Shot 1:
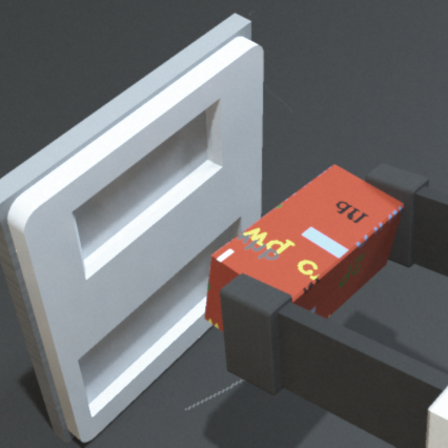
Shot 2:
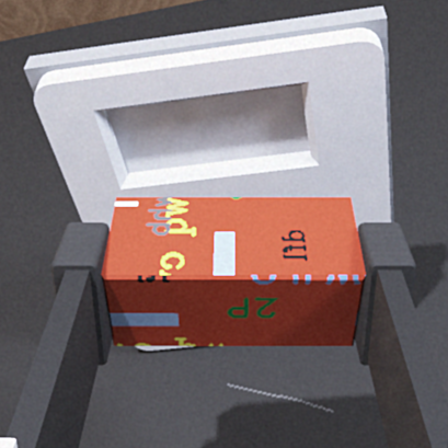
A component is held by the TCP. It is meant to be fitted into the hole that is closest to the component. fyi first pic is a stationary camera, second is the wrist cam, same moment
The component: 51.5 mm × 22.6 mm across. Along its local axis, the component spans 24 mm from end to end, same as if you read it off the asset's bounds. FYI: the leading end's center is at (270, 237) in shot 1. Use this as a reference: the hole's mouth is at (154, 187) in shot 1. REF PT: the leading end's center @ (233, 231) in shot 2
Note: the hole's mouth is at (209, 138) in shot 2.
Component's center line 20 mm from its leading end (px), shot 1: (330, 276)
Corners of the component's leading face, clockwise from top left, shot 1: (211, 254), (331, 166), (319, 223), (204, 314)
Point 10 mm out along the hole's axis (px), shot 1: (180, 204)
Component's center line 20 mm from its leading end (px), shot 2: (233, 300)
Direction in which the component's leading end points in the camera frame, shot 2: [0.00, -0.62, 0.79]
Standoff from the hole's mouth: 36.1 mm
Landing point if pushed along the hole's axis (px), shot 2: (234, 136)
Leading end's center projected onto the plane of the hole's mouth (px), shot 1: (171, 174)

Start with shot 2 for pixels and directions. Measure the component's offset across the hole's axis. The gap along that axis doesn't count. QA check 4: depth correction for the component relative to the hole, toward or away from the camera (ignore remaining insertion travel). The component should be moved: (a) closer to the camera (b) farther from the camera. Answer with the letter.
b

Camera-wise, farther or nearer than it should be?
Nearer

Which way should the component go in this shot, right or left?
It should go left.

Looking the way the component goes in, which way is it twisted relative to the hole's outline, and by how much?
Clockwise, 9°

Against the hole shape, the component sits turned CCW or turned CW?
CW

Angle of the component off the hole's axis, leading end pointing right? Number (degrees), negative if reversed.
0

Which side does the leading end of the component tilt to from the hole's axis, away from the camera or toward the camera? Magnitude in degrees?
0°

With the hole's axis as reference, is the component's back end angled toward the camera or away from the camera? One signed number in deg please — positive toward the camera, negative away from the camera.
0
